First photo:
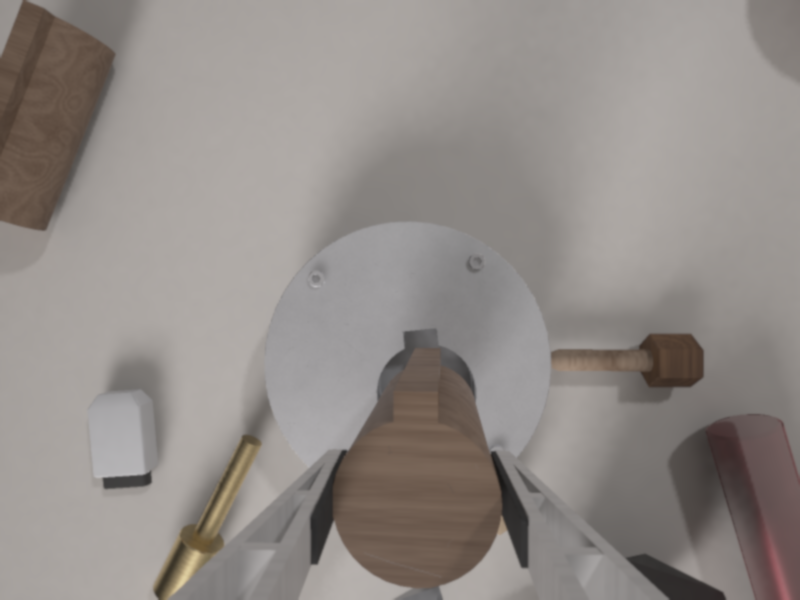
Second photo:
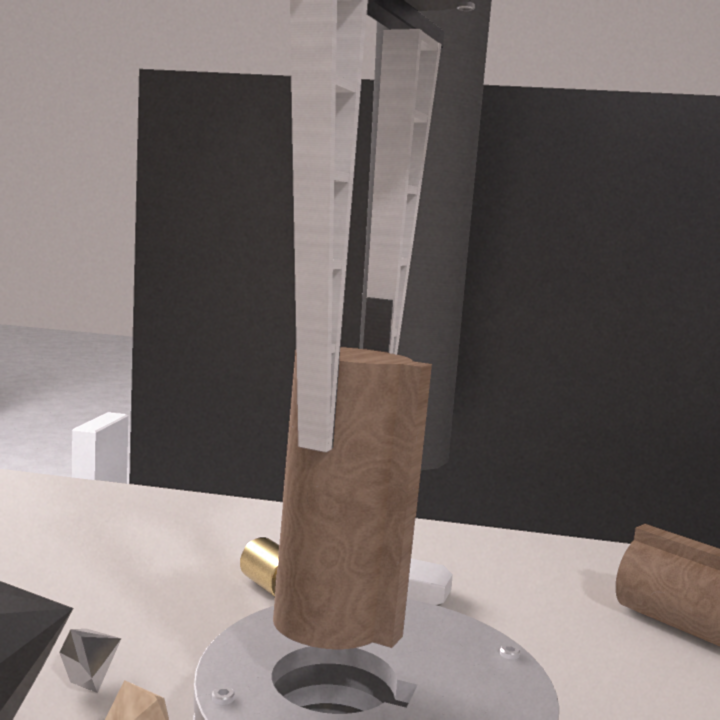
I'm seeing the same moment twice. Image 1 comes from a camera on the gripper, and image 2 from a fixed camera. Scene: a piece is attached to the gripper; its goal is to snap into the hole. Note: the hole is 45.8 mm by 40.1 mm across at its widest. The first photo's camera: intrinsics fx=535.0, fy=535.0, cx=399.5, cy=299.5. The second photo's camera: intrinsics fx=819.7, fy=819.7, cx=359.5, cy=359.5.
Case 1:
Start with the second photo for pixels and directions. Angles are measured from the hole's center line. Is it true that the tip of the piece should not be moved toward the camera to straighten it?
Yes
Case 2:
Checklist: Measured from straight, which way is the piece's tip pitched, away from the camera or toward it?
The tip is pitched 2° toward the camera.
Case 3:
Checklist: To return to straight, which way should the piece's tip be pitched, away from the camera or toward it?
The tip should be pitched 2° away from the camera.
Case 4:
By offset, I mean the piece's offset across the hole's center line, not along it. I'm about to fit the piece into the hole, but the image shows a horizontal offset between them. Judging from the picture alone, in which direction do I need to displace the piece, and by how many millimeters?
Right, 3 mm.
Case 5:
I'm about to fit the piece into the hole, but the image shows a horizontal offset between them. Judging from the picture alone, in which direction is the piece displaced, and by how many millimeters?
Left, 3 mm.
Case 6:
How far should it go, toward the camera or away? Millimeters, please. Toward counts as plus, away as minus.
+1 mm
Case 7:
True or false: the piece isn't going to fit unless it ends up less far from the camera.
True
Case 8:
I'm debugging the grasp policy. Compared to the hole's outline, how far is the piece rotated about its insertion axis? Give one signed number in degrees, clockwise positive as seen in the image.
6°
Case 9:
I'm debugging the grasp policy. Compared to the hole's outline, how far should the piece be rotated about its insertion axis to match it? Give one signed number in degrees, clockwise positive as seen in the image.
-6°
